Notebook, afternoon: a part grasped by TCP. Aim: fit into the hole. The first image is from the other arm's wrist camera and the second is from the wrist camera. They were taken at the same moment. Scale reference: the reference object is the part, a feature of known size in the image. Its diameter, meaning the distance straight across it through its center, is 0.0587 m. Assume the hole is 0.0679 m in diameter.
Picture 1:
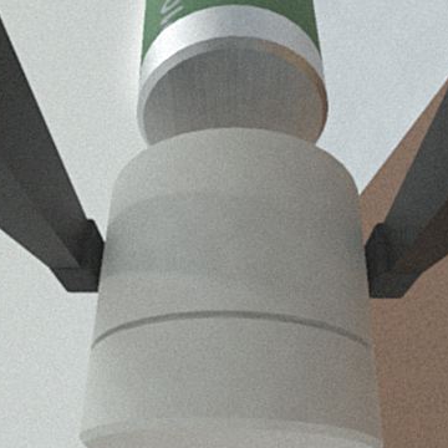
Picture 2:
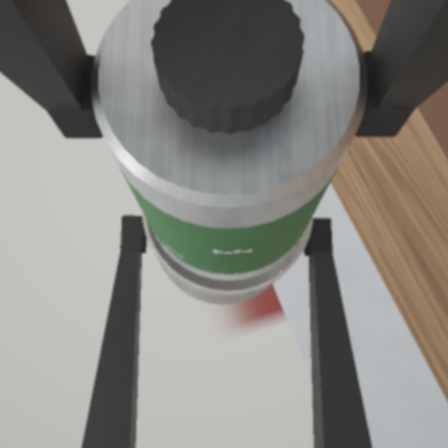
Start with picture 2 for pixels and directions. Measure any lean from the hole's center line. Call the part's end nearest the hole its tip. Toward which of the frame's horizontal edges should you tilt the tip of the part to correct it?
Toward the top edge
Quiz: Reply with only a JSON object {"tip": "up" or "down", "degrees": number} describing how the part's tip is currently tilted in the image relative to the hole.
{"tip": "down", "degrees": 2.9}
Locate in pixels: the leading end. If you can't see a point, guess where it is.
[227, 199]
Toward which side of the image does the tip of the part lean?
Right
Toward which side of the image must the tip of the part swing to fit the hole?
Left
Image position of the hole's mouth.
[227, 206]
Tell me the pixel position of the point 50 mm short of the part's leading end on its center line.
[227, 150]
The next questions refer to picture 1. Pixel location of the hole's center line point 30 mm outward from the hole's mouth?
[235, 133]
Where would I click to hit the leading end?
[232, 126]
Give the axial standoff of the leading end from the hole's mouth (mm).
29 mm
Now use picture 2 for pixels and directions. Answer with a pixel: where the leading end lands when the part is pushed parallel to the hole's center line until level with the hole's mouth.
[224, 216]
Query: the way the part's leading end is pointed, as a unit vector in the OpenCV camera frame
[0.06, 0.36, 0.93]
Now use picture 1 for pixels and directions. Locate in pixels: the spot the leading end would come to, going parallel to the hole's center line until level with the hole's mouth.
[230, 205]
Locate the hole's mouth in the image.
[234, 213]
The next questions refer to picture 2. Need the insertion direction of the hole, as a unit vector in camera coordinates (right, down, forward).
[0.02, 0.31, 0.95]
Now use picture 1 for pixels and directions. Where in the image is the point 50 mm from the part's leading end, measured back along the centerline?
[228, 21]
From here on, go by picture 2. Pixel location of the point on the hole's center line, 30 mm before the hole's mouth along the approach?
[230, 188]
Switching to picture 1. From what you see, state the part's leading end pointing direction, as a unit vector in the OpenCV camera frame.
[0.01, 0.89, -0.45]
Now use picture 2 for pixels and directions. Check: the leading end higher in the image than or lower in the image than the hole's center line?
lower
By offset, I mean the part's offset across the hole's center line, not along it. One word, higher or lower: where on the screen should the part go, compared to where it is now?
higher
